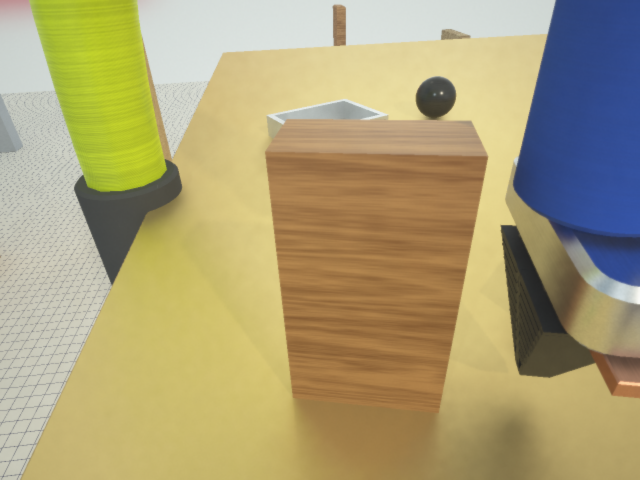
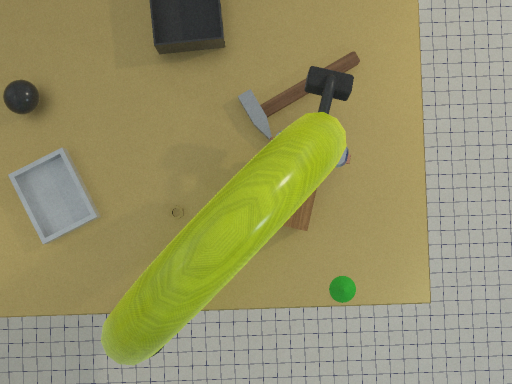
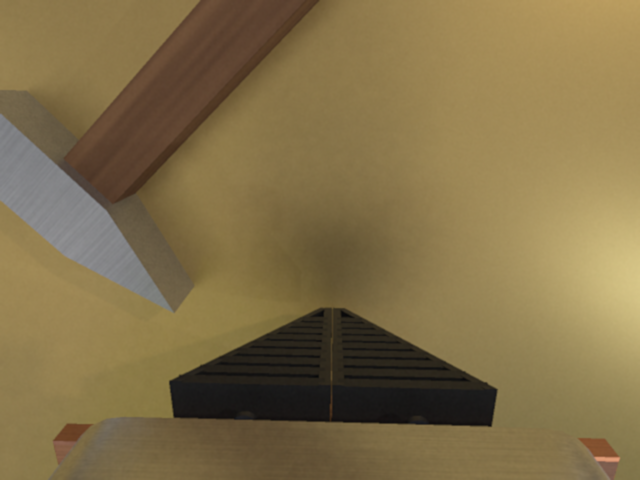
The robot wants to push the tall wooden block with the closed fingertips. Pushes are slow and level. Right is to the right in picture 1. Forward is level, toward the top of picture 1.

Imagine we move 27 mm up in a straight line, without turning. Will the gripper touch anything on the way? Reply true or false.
false

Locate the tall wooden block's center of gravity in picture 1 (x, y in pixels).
(369, 278)
